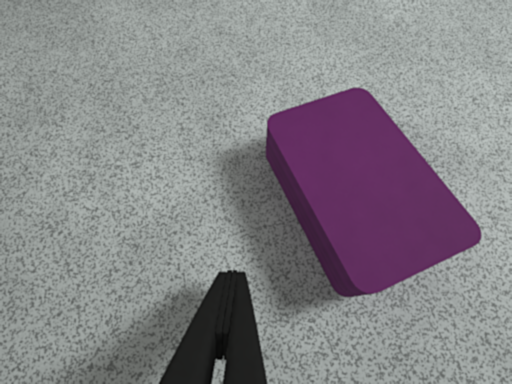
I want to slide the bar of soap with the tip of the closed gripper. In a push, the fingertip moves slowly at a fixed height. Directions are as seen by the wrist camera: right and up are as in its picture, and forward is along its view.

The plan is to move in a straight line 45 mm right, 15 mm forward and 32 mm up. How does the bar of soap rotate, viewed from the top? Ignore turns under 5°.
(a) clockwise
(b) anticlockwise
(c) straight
c

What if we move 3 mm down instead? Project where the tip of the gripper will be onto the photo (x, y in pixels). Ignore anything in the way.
(232, 288)
